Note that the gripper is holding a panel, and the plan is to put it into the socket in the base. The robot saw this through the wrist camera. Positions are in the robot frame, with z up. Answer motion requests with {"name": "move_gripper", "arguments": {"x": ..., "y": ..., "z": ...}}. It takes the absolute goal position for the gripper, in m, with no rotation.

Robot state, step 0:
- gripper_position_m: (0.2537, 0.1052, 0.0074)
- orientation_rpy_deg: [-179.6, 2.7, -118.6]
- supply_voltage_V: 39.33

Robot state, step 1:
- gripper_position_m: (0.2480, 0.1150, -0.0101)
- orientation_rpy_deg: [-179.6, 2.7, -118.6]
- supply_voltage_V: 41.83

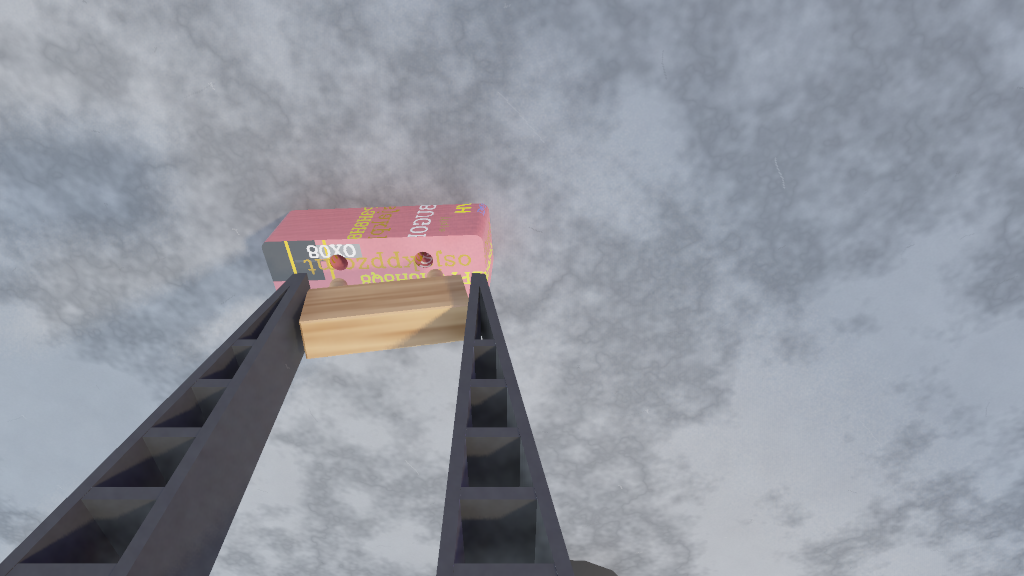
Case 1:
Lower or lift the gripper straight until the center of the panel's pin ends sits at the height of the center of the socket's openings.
{"name": "move_gripper", "arguments": {"x": 0.2480, "y": 0.1150, "z": -0.0262}}

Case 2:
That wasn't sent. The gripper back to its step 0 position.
{"name": "move_gripper", "arguments": {"x": 0.2537, "y": 0.1052, "z": 0.0074}}

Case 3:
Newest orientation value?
[-179.6, 2.7, -118.6]
